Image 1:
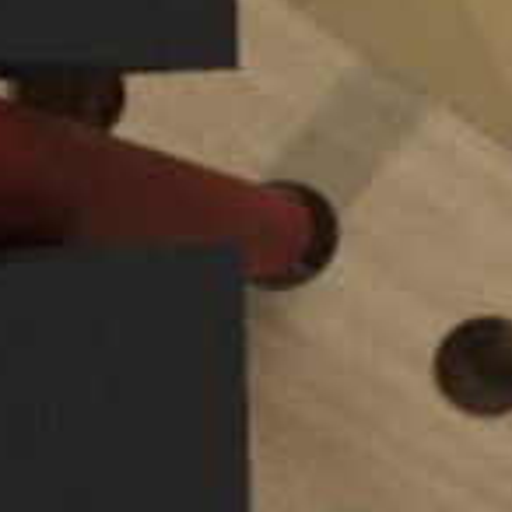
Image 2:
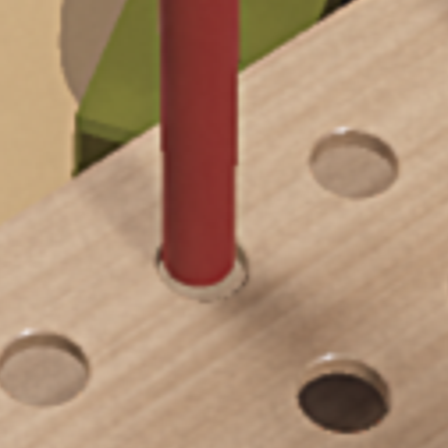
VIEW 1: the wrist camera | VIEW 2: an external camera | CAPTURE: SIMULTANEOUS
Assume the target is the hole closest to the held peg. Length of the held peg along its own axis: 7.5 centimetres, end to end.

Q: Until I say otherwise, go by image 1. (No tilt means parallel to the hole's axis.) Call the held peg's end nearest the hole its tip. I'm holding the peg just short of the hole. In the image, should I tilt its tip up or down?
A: Up
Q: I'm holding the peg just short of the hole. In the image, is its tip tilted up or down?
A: Down
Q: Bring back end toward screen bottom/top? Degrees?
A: Toward screen bottom, 3.7°
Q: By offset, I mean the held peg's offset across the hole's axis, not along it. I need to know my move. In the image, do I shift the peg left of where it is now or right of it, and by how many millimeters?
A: Right of it, 0.8 mm
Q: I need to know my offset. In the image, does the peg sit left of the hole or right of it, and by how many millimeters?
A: Left of it, 0.8 mm
